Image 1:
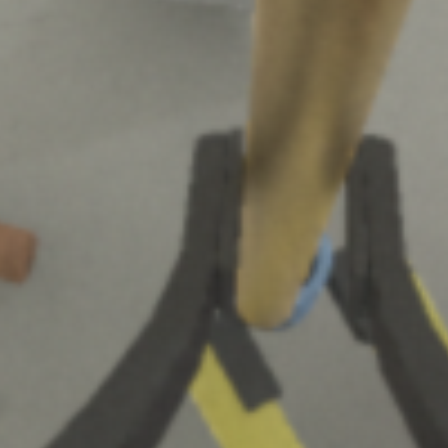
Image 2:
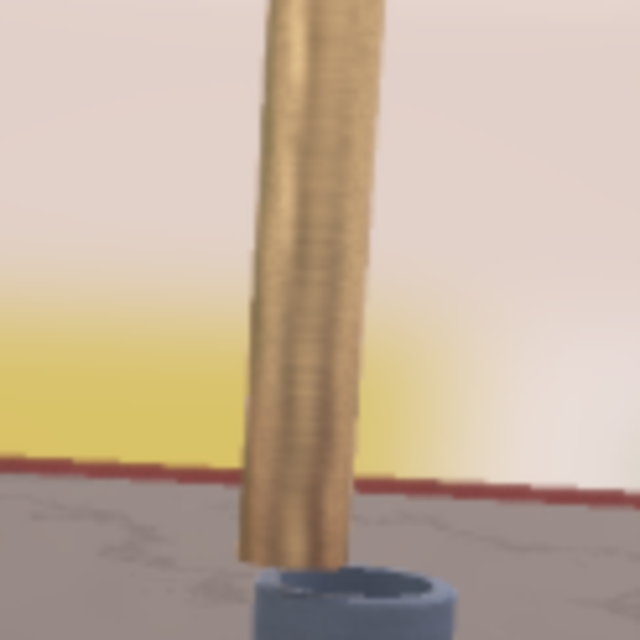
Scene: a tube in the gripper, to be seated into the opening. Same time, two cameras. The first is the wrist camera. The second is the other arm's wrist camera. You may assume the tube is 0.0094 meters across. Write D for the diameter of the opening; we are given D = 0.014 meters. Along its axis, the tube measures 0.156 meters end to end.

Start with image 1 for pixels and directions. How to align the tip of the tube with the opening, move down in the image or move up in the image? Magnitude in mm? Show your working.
Tip at (265, 300), opening at (278, 254)
Gap along the axis ≈ 2.7 mm
Pushed straight in, it lands at (264, 303)
Its miss has a component of 48.6 px down in the image
Scale that way ≈ 5.89 px/mm
Offset = 48.6 / 5.89 = 8.3 mm
Final answer: up, 8.3 mm
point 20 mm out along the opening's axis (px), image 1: (283, 230)
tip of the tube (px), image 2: (292, 559)
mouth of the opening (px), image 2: (356, 581)
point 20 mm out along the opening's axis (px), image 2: (372, 353)
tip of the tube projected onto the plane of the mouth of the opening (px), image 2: (290, 591)
